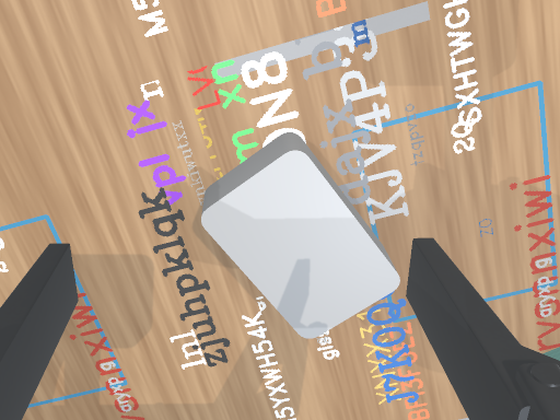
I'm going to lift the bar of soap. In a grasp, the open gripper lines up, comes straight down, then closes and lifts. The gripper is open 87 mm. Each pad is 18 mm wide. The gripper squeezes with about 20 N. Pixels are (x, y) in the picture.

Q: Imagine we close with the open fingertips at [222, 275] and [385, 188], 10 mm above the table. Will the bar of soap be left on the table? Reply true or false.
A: false
